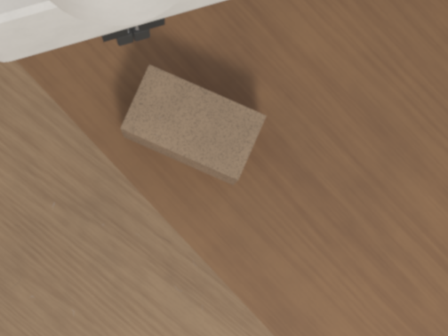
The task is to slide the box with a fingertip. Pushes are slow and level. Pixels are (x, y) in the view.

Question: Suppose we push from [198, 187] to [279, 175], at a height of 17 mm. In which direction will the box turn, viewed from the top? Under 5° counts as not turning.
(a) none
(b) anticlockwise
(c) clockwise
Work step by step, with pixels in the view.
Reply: In the view, it goes mostly right.
The center of mass is at [192, 126].
The push's line passes below the center of mass.
Pushing right, below the center of mass, turns it counterclockwise.
Answer: b
